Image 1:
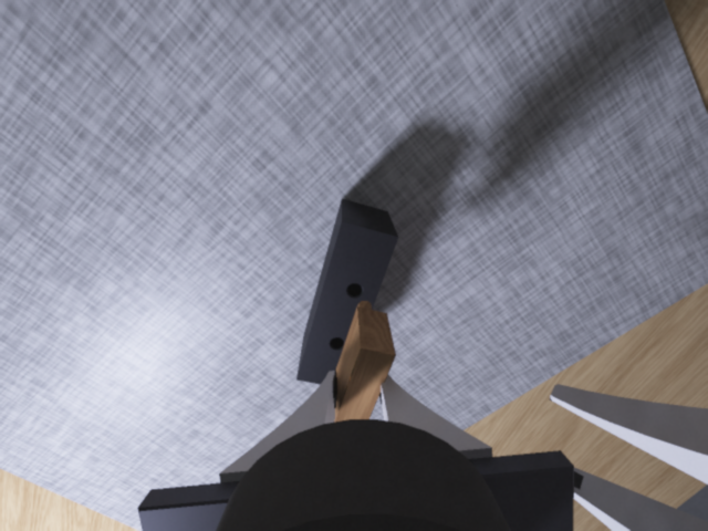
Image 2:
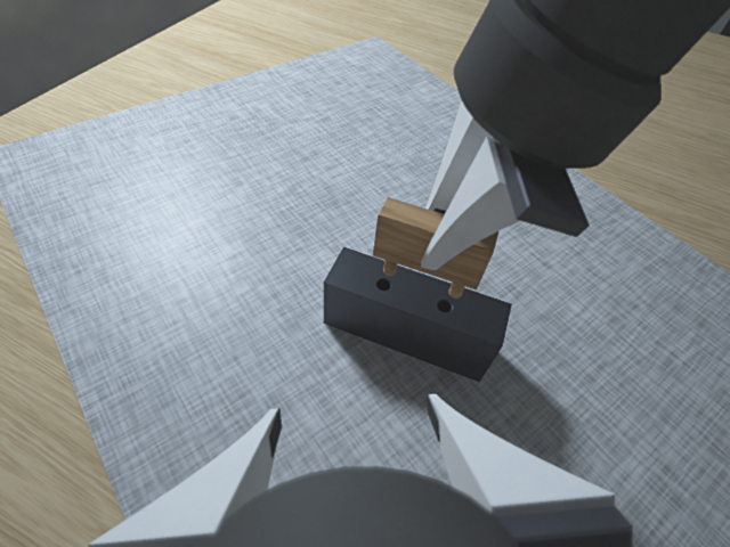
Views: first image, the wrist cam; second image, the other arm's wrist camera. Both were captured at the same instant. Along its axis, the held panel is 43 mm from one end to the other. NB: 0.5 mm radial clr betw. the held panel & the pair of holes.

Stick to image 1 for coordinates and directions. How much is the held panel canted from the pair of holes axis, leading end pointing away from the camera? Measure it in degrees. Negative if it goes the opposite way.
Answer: 0

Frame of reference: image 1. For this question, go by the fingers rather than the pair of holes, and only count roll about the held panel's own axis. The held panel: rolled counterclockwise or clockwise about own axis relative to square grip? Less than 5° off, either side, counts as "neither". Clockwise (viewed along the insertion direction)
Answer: clockwise

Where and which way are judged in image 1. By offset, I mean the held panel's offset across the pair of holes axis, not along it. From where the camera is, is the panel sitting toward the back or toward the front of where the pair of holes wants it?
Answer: front

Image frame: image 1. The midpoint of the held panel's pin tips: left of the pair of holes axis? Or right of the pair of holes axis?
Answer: right
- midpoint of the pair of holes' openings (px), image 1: (345, 318)
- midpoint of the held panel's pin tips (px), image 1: (354, 335)
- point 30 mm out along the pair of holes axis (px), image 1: (346, 355)
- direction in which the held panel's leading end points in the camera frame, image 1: [-0.05, -0.44, 0.90]
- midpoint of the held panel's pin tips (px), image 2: (421, 282)
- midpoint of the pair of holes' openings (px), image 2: (414, 295)
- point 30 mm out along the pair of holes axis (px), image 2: (423, 259)
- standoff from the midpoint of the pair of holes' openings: 1.7 cm
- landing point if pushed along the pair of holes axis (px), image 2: (416, 301)
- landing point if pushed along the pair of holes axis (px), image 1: (353, 316)
